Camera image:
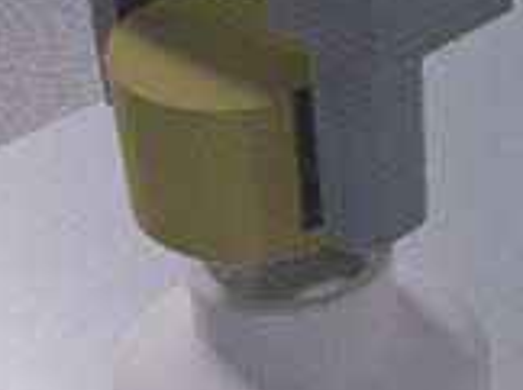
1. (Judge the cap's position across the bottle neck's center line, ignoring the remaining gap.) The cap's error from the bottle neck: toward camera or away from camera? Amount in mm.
Toward camera, 3 mm.
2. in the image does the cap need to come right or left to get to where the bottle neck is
right
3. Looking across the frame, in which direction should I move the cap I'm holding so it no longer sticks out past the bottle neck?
To the right.
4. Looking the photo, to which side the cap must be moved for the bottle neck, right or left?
Right
